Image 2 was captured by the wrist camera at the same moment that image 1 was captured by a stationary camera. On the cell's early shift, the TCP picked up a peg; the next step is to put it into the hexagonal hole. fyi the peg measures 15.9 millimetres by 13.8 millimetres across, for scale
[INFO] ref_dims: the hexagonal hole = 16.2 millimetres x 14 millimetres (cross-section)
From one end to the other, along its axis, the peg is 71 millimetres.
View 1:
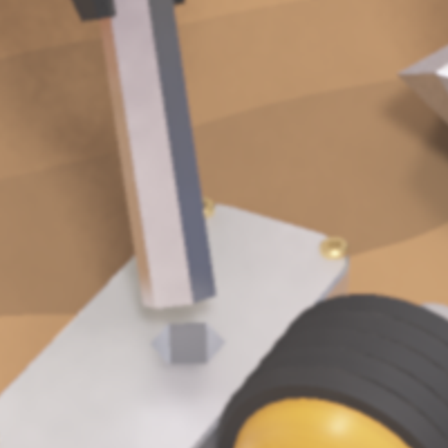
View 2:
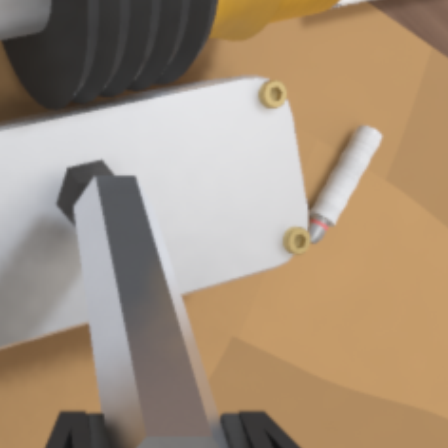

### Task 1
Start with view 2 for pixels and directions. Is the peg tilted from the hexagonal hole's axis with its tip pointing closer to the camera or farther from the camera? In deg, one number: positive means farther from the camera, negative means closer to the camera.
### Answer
14
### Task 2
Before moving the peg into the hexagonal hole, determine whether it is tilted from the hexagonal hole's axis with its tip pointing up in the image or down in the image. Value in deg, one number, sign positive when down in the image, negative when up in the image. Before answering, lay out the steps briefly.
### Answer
Tip at (113, 206)
50 mm back along its center line: (149, 368)
If it were straight, that would be at (259, 230)
The difference has a component of 155.4 px down in the image
At about 6.94 px/mm, that's 155.4 / 6.94 = 22.4 mm
Its tail end leans asin(22.4 / 50) = 27° that way, so its tip points up in the image
=> -27
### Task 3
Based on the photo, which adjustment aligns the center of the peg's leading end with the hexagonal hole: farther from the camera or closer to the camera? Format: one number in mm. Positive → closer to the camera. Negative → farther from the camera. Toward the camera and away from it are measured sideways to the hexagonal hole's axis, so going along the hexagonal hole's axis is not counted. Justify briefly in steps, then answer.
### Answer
View 2: tip at (113, 206), hexagonal hole at (90, 195)
View 1: tip at (179, 300), hexagonal hole at (187, 343)
Let g be the gap along the axis, d the offset away from view 2's camera, and s the offset downward in view 2
s ≈ 1.5 mm
In view 2 it looks 4.8 mm out along the axis: 0.39 g + 0.92 d - 0.01 s = 4.8
In view 1 it looks 9.0 mm out along the axis: 0.78 g - 0.39 d + 0.48 s = 9.0
Solving: g = 10.9 mm, d = 0.6 mm
=> 0.6
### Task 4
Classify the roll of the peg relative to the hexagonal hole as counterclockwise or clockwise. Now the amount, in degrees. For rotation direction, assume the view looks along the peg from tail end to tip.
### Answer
clockwise, 8 degrees
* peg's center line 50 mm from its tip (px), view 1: (144, 64)
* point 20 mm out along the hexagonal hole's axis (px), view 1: (185, 267)
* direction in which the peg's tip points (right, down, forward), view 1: [0.15, 0.97, 0.17]
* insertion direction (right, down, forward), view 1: [0.04, 0.78, 0.63]
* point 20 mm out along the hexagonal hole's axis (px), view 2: (132, 201)
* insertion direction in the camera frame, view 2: [-0.30, -0.04, 0.95]
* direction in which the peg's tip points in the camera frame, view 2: [0.00, -0.45, 0.89]
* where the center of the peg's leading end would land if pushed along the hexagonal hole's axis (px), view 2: (92, 203)
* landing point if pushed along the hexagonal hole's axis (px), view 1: (181, 340)
